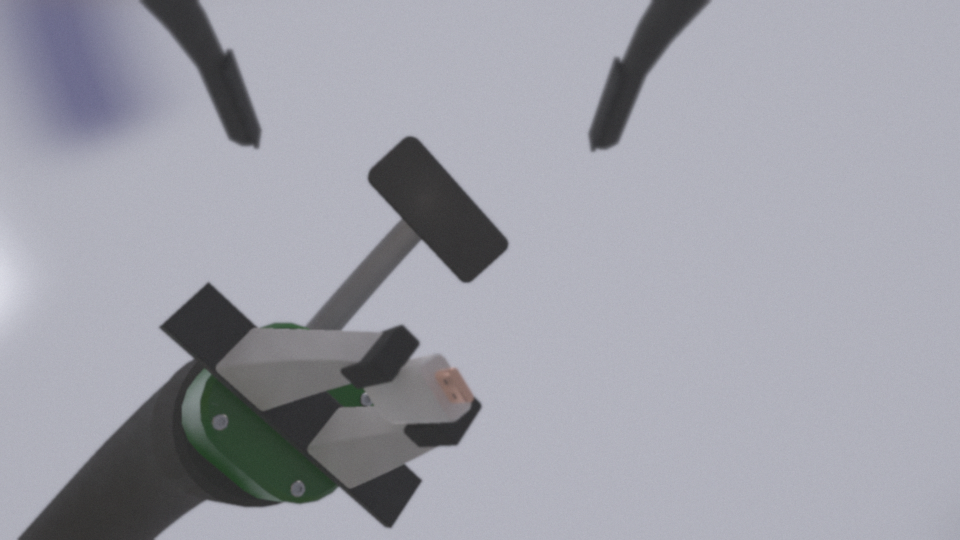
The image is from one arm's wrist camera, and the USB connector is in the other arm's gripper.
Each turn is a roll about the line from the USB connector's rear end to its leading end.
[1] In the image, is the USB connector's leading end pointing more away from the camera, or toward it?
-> Toward
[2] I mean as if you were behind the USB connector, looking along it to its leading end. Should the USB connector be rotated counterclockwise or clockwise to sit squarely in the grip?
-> Clockwise
